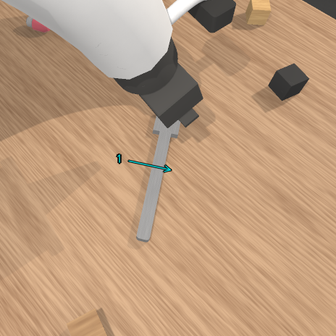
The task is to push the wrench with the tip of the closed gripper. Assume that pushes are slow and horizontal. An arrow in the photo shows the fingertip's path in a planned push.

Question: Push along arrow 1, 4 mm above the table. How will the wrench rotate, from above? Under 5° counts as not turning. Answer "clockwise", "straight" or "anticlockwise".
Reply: anticlockwise
